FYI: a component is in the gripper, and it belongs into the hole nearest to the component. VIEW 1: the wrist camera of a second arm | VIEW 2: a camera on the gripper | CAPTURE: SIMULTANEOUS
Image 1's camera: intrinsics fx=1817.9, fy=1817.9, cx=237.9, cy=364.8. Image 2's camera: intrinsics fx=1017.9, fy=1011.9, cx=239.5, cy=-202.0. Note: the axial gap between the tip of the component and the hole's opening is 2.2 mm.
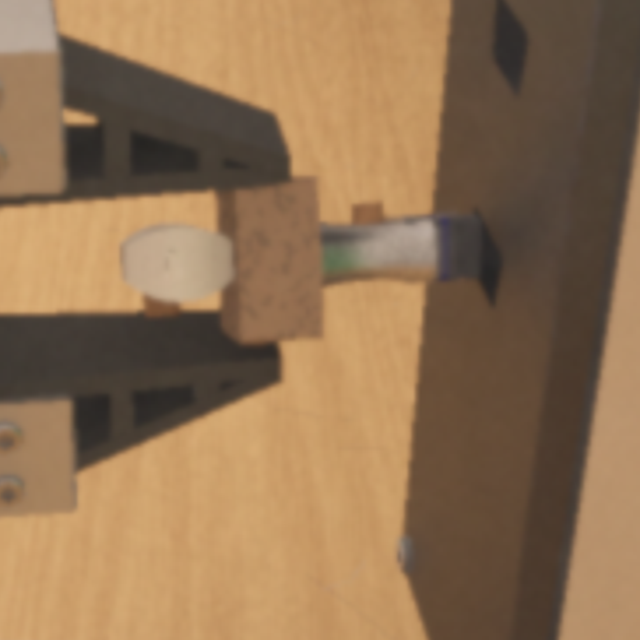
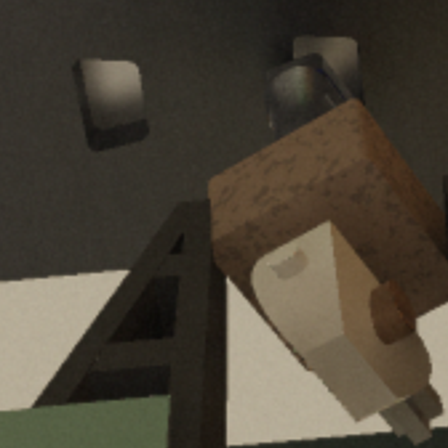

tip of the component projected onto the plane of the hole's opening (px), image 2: (315, 85)
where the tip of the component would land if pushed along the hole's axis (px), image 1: (485, 244)
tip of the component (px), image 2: (316, 95)
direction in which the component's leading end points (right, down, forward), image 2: [0.00, -0.30, 0.95]

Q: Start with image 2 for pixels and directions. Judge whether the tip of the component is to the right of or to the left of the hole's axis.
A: left
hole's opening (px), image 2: (329, 81)
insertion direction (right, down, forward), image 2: [0.00, -0.30, 0.95]

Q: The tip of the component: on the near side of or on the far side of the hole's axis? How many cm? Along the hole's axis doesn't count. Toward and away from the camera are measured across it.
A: 0.0 cm

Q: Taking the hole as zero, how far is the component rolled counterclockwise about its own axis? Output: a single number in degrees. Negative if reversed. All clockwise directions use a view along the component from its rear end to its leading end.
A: 27

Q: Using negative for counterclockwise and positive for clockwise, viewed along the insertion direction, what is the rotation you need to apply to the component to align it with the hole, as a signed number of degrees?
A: +27°
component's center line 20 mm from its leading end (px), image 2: (329, 202)
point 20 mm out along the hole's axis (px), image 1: (325, 267)
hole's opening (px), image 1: (485, 259)
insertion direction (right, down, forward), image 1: [0.99, -0.06, 0.13]
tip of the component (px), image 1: (468, 245)
